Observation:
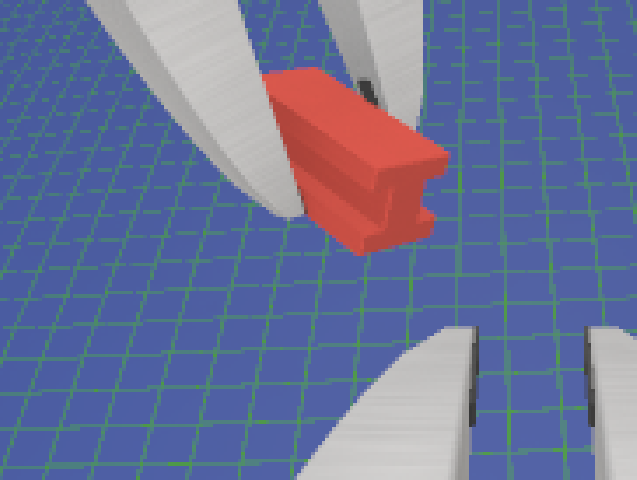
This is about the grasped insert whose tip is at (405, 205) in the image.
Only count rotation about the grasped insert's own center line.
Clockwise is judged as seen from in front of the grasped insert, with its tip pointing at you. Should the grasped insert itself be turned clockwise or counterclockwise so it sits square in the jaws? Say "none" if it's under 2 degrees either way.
counterclockwise
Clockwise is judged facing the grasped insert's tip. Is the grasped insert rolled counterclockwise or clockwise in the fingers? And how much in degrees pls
clockwise, 18.8 degrees
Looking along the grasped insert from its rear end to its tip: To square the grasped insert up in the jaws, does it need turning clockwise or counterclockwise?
clockwise
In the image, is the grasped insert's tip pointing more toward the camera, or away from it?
toward
